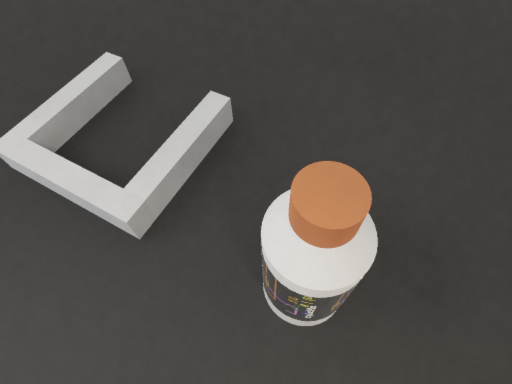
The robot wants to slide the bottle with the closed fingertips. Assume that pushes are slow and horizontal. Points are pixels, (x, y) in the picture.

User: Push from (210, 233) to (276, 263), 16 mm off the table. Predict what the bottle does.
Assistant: It slides along, and stays upright.
